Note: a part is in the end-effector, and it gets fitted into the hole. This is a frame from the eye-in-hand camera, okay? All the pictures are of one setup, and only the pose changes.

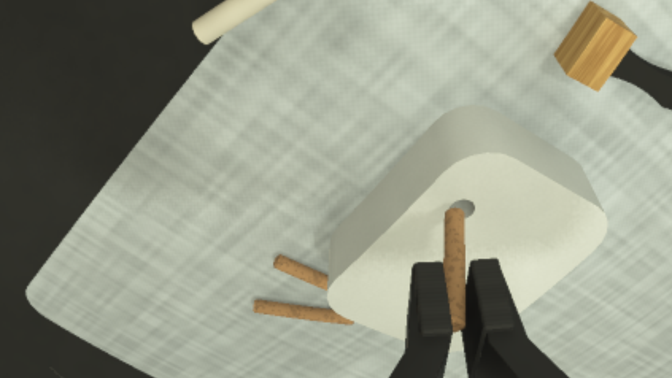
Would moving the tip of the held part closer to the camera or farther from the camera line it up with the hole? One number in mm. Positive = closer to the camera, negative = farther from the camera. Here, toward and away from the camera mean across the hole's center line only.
-1.9
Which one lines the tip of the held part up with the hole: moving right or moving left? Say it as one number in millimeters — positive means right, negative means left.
1.8

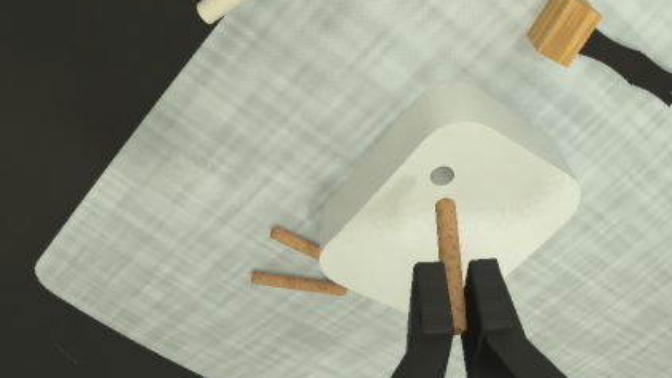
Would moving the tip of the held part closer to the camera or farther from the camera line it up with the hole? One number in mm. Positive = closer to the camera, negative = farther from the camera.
-6.5
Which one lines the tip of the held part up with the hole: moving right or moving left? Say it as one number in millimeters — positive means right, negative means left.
0.6

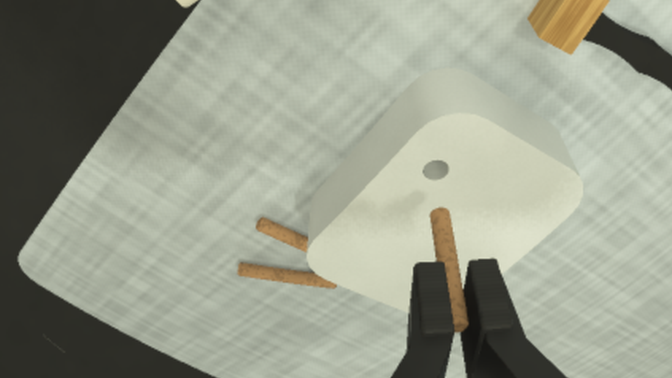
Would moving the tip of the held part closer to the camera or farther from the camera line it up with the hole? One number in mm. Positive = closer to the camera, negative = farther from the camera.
4.1
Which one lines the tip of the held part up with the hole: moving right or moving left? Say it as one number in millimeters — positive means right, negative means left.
0.8

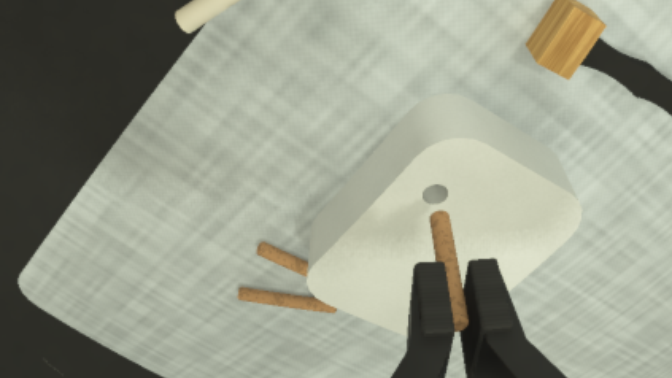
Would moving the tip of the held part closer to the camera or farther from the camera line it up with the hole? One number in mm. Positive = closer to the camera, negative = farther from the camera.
0.0
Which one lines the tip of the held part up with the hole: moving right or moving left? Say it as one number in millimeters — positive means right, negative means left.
0.0

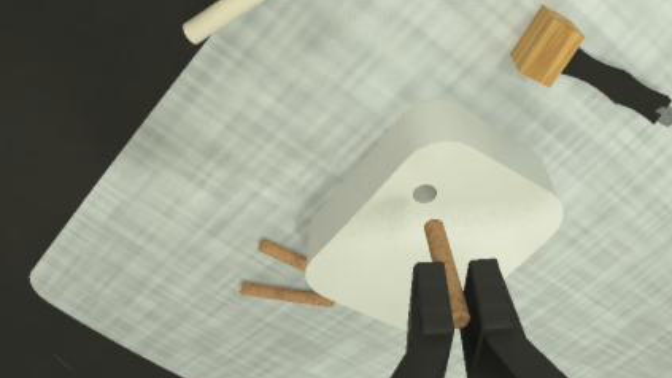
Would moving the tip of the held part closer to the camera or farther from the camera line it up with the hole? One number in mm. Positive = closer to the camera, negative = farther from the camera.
-4.2
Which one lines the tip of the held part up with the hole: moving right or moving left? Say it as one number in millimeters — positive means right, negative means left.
-0.9

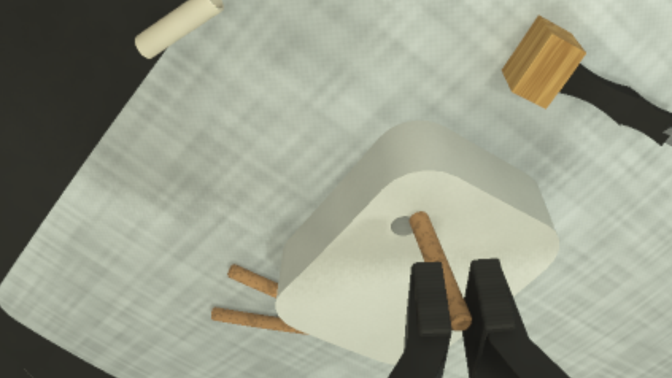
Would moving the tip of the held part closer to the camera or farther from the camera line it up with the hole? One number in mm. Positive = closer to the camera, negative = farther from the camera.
-2.7
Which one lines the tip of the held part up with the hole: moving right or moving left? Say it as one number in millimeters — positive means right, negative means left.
-3.4

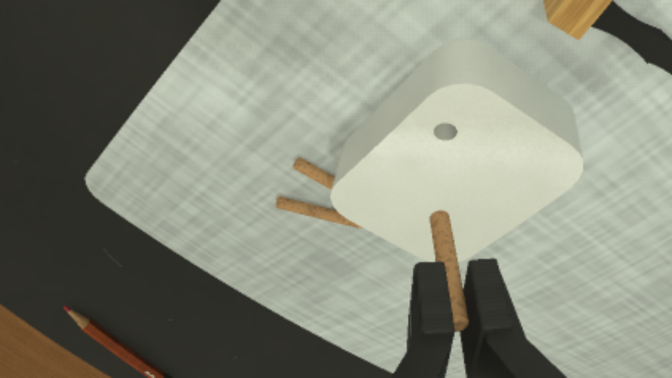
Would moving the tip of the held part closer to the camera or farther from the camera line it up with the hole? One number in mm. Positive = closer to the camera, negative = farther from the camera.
0.7
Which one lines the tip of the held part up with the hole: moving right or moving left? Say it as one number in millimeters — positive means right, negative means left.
-0.2

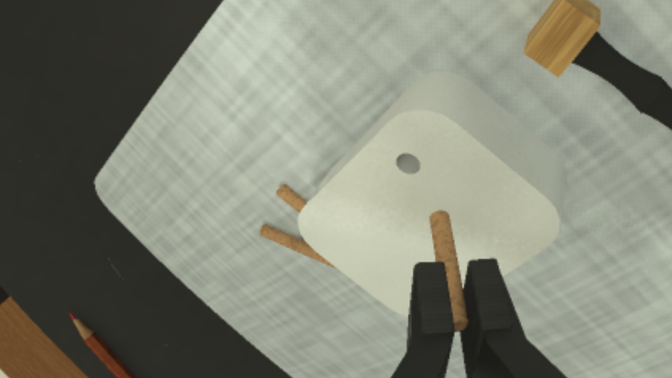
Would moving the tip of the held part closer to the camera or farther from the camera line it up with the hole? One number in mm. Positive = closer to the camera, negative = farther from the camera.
0.3
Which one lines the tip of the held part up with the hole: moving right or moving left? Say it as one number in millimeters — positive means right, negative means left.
-12.1
